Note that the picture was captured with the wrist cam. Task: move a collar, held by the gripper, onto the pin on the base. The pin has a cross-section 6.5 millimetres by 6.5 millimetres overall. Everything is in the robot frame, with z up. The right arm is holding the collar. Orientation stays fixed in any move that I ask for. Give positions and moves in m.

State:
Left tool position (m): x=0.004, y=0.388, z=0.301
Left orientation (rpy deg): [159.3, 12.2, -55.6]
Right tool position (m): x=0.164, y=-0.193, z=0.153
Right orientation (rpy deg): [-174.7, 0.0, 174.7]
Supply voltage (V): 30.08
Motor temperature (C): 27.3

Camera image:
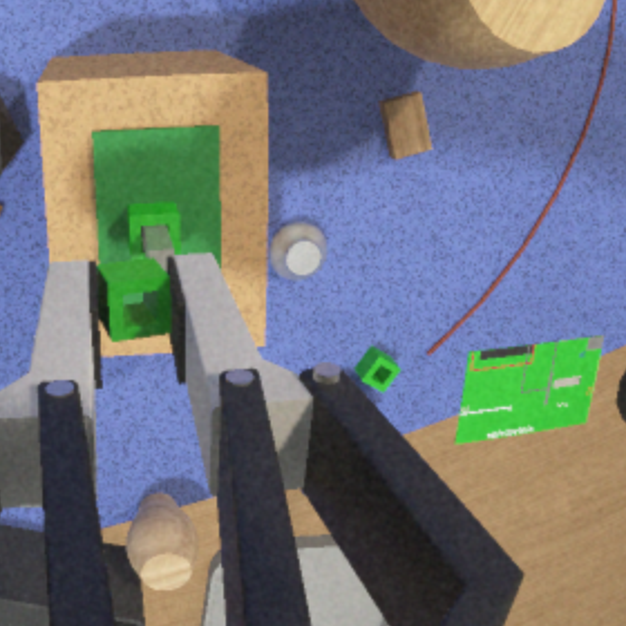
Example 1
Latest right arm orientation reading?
[-174.7, 0.0, 174.7]

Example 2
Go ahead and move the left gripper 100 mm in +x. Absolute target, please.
x=0.104, y=0.388, z=0.301
